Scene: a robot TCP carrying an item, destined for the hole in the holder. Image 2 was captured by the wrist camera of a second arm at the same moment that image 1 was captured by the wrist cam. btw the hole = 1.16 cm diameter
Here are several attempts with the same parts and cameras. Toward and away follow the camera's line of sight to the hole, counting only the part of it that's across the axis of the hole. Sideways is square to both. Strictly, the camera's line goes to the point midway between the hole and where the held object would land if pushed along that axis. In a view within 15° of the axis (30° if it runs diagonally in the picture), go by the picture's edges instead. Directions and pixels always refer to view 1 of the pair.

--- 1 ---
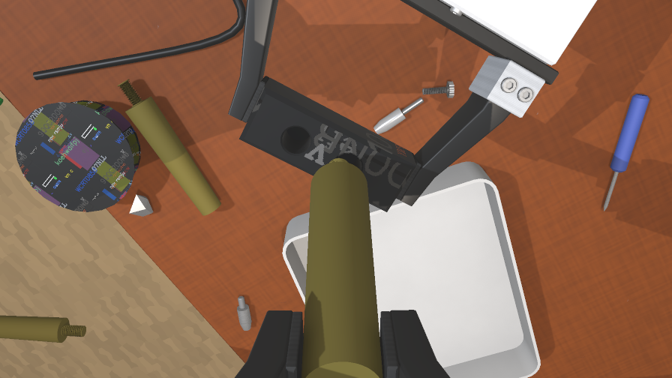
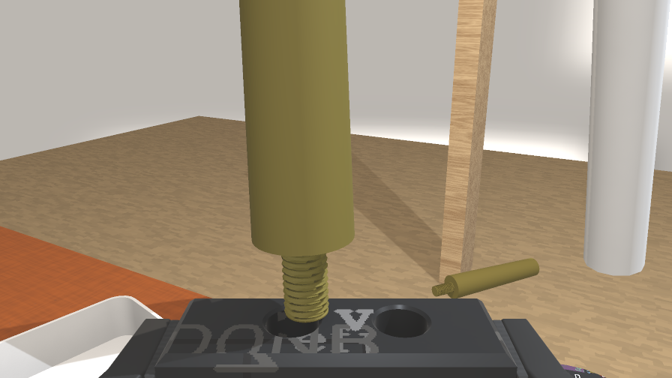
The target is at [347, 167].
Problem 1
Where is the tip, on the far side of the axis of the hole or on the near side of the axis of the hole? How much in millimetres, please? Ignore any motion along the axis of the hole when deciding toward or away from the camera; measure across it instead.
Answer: 0.3 mm to the far side

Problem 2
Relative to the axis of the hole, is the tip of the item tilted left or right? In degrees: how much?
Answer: 0.4° left
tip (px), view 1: [338, 168]

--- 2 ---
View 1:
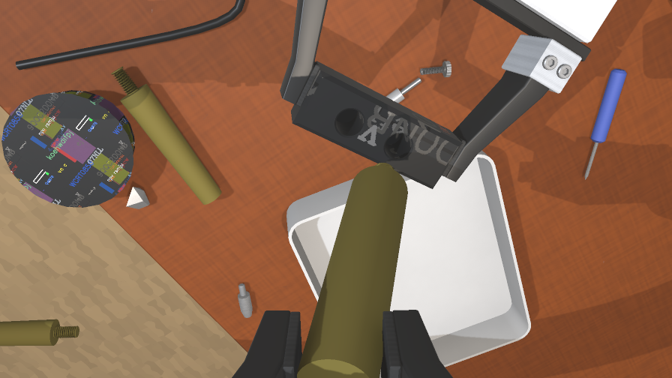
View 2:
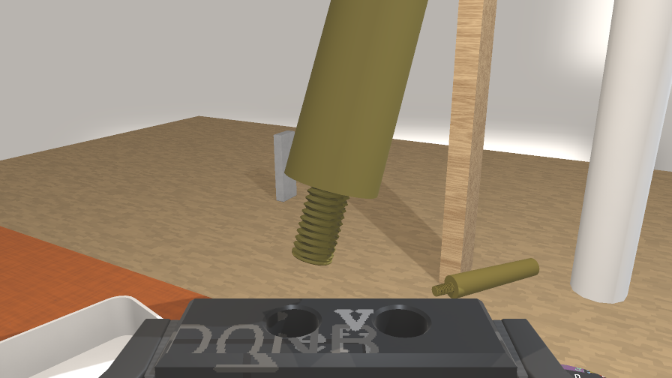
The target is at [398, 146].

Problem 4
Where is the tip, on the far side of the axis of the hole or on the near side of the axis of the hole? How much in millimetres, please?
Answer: 2.3 mm to the far side

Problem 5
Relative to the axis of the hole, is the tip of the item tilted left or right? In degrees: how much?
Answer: 14.2° right
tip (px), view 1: [383, 173]
